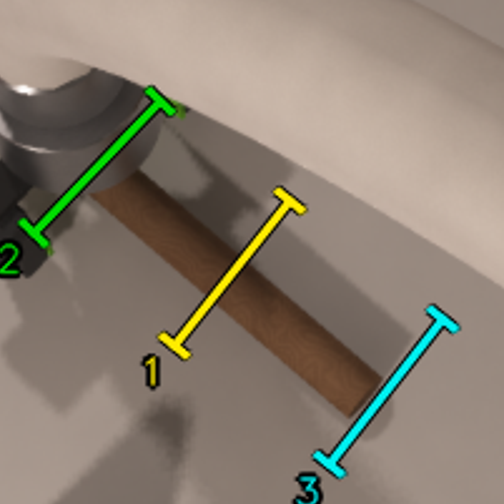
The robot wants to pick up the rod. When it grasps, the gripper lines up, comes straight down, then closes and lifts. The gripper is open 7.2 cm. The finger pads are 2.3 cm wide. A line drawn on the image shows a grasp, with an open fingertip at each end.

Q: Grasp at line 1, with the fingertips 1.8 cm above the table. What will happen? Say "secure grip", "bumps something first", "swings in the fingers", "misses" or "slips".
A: slips
